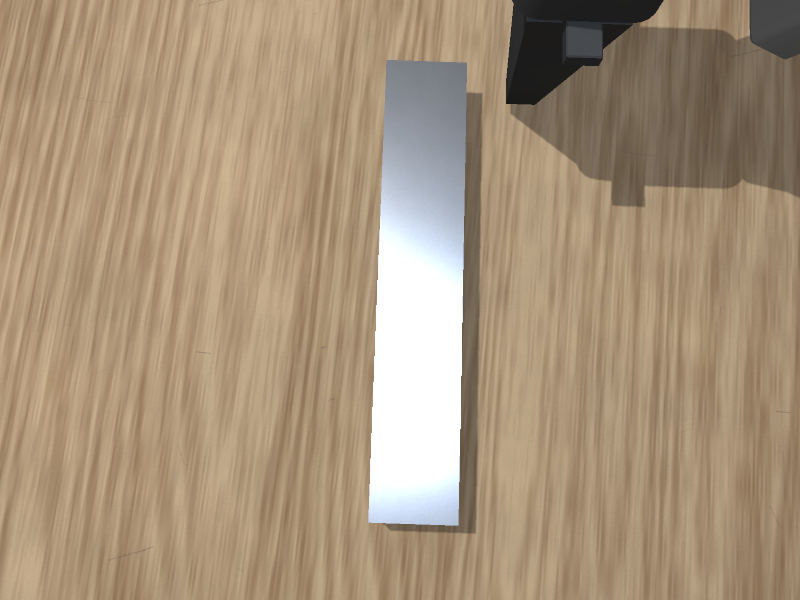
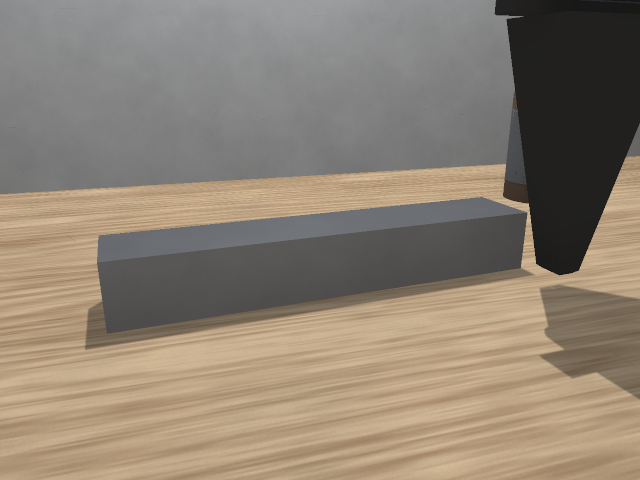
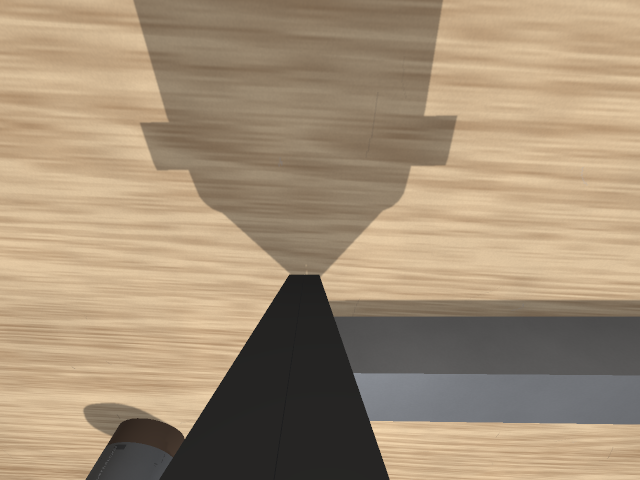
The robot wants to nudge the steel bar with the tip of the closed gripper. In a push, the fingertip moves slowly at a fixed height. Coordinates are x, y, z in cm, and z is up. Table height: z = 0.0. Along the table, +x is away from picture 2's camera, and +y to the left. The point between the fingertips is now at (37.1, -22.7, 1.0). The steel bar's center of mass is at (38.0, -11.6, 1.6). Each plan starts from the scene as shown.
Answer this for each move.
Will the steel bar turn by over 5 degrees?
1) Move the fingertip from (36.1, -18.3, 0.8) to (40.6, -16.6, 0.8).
Yes
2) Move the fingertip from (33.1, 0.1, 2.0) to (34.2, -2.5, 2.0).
No
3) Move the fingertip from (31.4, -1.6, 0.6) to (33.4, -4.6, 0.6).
No
